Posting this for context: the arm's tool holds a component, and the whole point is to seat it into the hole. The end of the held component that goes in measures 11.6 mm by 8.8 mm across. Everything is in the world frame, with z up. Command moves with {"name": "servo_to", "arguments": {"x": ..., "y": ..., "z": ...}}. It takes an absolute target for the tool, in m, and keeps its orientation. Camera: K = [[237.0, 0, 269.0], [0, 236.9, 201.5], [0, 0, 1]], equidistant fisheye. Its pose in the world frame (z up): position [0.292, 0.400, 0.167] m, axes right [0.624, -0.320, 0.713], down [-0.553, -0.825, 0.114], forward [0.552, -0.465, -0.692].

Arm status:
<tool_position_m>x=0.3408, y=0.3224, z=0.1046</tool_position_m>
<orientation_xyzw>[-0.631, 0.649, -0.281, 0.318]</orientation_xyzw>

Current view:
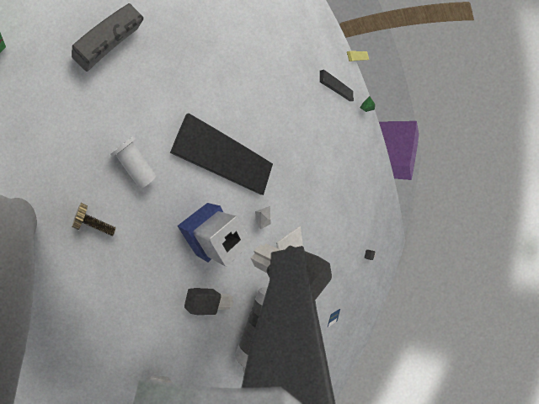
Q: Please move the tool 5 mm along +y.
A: {"name": "servo_to", "arguments": {"x": 0.3408, "y": 0.3274, "z": 0.1046}}
